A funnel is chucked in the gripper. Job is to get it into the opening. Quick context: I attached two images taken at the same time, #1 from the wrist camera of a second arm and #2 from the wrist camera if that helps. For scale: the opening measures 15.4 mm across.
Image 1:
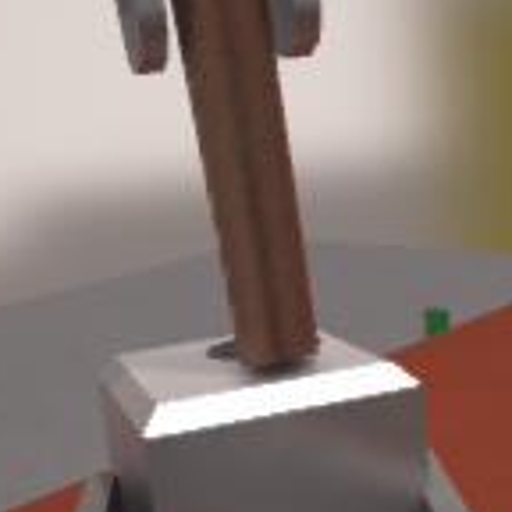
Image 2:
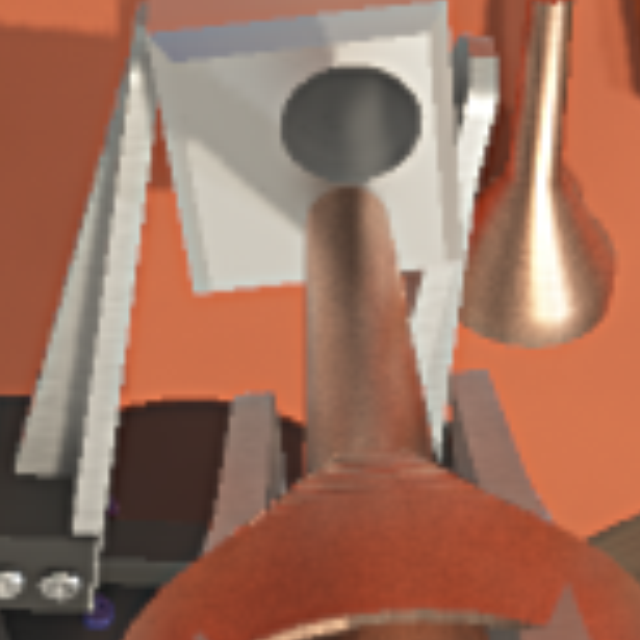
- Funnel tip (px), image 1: [279, 358]
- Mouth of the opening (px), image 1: [263, 345]
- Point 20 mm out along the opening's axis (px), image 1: [244, 192]
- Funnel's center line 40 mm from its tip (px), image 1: [223, 26]
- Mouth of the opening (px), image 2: [351, 125]
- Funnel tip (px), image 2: [347, 224]
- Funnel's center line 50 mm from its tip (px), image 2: [376, 529]
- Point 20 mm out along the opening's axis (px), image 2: [365, 243]
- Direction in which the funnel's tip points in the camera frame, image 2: [-0.04, -0.37, 0.93]
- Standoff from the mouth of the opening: 0.9 mm
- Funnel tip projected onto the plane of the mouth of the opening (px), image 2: [347, 219]
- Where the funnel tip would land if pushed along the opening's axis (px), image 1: [280, 366]
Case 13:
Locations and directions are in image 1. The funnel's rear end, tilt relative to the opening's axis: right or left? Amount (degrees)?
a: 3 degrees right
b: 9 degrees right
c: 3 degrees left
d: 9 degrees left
c
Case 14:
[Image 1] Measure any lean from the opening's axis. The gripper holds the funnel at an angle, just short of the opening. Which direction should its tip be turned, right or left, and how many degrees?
Left, 3 degrees
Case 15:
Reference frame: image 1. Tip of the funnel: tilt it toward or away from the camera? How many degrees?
Away, 8°
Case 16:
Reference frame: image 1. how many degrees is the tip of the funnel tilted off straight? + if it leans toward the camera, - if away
+8°
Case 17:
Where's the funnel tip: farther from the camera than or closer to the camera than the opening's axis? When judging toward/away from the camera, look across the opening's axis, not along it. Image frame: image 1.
Closer
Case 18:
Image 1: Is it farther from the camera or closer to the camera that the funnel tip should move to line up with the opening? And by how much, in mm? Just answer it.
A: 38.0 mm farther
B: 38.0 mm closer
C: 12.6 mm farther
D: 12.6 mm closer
C
